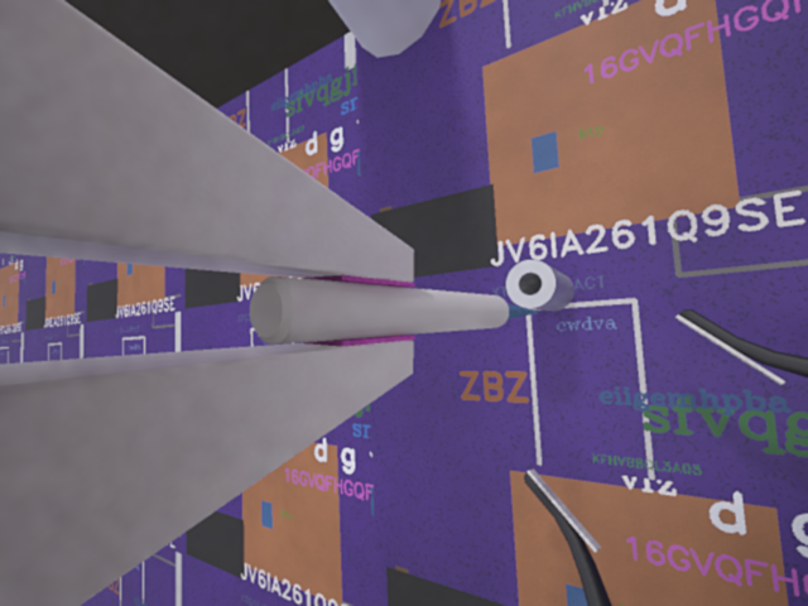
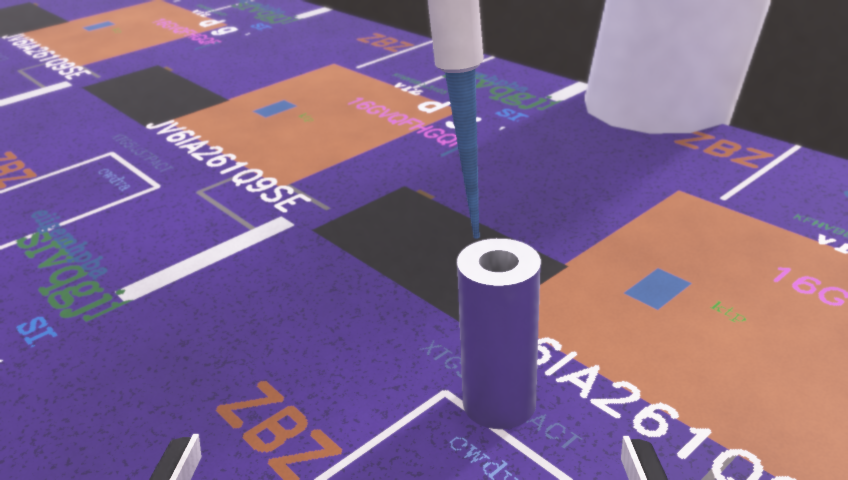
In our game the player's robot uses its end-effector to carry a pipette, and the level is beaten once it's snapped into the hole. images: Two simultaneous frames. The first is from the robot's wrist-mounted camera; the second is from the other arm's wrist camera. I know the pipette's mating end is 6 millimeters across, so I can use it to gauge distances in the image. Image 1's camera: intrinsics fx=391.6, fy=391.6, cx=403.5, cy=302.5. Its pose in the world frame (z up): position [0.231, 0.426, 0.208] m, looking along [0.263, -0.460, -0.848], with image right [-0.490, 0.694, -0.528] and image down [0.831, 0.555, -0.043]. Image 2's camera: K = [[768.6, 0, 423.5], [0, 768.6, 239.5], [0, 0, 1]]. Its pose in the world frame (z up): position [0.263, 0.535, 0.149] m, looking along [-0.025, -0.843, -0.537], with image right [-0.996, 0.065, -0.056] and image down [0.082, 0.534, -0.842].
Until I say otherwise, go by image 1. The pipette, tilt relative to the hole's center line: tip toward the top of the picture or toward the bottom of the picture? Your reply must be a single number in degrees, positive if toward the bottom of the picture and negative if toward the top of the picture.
-1
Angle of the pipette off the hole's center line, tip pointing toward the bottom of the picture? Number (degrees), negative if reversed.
-1
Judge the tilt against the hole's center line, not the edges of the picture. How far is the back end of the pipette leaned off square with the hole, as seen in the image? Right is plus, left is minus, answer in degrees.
-4°
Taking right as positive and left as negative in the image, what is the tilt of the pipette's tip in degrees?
4°
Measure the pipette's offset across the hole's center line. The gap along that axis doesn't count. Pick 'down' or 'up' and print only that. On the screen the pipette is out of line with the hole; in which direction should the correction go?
up
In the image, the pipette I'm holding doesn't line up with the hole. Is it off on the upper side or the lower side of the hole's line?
lower
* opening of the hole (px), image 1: (530, 283)
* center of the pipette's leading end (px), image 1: (536, 311)
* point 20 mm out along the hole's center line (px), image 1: (516, 279)
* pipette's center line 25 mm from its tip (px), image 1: (511, 311)
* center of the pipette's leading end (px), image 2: (476, 237)
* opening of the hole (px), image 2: (498, 261)
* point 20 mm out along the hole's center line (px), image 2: (498, 187)
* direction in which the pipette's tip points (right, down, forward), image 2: [0.12, 0.86, 0.49]
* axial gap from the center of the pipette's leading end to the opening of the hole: 14.6 mm
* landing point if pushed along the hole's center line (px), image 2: (477, 291)
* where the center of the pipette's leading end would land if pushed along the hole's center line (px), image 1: (545, 312)
